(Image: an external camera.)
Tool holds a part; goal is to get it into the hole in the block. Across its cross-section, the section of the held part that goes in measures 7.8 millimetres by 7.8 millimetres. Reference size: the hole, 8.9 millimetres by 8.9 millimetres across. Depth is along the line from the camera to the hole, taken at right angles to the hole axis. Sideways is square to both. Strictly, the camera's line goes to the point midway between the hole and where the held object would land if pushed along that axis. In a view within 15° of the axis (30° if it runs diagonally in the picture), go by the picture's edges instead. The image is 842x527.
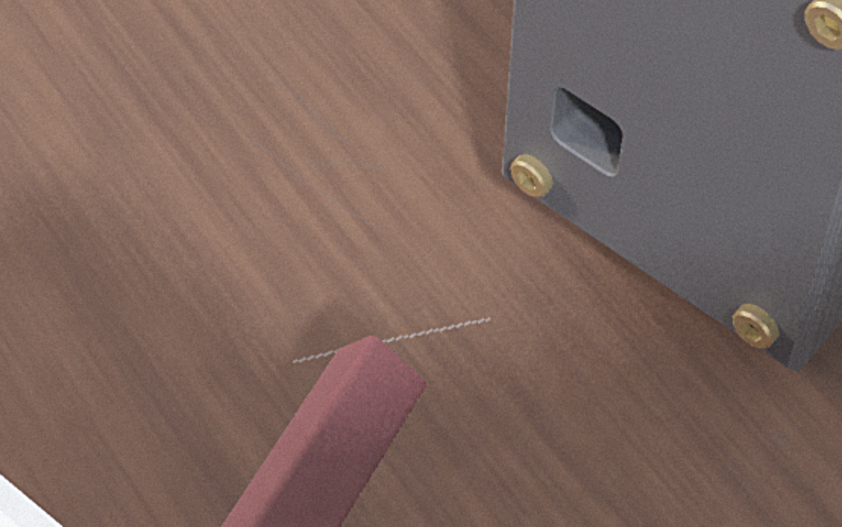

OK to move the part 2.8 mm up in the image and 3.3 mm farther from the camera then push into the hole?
Not yet. That move goes the wrong way. Swing the part's rear end 12° up in the image and 6° farther from the camera, pivoting on its leading end. Twist it 36° counterclockwise, as seen from its rear end. Move the part 2.8 mm up in the image and 3.3 mm closer to the camera. Then guide it straight in.
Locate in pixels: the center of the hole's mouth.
[585, 132]
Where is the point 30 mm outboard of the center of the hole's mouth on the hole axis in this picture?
[401, 309]
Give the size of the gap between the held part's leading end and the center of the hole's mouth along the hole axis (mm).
34.4 mm
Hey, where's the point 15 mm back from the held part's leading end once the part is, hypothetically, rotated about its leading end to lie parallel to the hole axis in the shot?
[276, 470]
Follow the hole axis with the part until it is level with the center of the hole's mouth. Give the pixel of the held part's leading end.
[592, 162]
